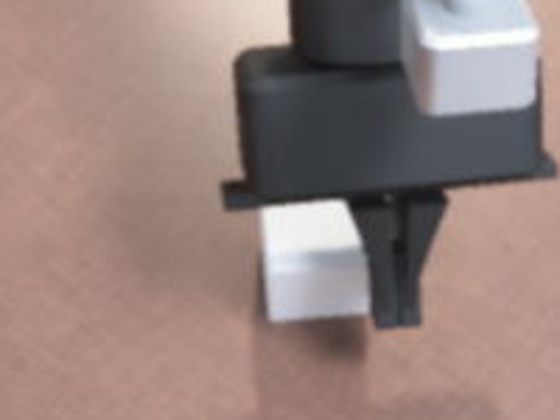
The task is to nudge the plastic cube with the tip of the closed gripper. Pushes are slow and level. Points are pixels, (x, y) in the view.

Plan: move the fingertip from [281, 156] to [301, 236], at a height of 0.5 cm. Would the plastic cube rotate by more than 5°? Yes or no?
No
